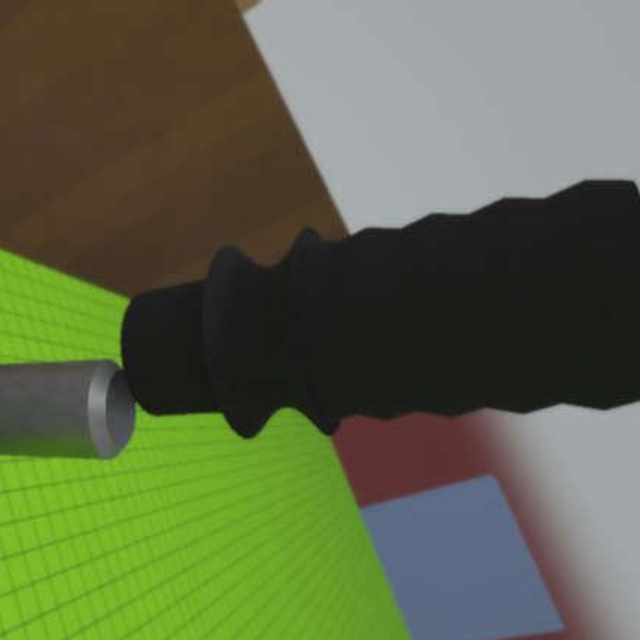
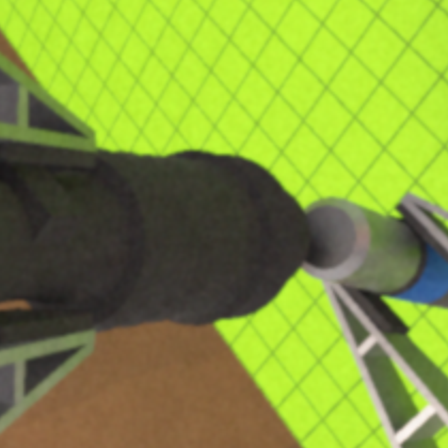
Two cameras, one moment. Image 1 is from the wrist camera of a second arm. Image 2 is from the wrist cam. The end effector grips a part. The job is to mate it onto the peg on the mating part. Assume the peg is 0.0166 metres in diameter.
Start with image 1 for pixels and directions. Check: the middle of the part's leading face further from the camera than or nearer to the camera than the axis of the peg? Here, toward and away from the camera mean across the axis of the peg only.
further
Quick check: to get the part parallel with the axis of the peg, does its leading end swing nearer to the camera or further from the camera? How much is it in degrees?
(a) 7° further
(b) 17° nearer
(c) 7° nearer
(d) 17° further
c
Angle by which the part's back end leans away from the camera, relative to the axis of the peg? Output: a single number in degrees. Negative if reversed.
-7
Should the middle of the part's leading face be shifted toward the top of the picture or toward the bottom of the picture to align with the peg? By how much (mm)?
down, 9.1 mm
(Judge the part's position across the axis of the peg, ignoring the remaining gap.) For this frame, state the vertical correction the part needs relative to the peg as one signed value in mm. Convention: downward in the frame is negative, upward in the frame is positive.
-9.1 mm
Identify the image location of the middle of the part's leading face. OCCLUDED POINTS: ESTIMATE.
(151, 354)
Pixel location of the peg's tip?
(121, 409)
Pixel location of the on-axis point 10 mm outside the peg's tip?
(181, 409)
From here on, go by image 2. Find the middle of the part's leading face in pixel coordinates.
(259, 235)
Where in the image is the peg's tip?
(325, 237)
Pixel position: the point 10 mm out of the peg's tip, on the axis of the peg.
(303, 230)
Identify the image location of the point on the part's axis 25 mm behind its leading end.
(198, 237)
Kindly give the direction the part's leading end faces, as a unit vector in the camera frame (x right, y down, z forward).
[0.53, 0.03, 0.85]
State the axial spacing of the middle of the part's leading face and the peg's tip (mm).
1.7 mm
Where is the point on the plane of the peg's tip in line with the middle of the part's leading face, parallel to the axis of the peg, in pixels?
(263, 236)
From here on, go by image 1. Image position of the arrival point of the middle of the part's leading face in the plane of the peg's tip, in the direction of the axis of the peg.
(142, 354)
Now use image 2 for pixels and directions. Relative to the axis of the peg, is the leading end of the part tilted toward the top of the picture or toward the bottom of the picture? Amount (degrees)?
up, 7°
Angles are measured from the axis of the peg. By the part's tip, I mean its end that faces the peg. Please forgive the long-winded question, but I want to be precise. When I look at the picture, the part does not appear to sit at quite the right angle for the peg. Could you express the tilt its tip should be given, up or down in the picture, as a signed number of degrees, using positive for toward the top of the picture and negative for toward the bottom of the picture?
-7°
